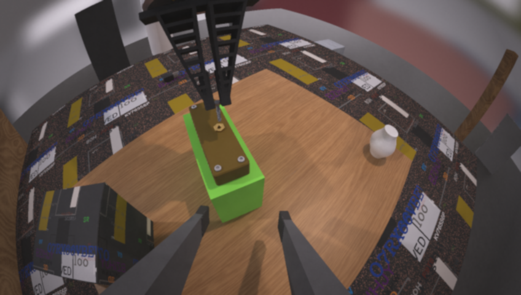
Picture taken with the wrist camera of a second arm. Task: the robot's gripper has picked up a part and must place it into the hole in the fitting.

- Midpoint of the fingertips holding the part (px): (218, 106)
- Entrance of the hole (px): (219, 127)
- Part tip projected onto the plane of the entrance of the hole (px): (221, 128)
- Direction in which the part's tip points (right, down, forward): [-0.08, 0.55, 0.83]
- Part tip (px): (219, 120)
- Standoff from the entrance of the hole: 10 mm
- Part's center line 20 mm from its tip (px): (217, 103)
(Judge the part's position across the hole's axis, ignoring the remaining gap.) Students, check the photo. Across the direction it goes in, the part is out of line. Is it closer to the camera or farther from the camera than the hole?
Closer
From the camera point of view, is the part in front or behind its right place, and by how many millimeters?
In front, 3 mm
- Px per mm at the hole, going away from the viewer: 0.8
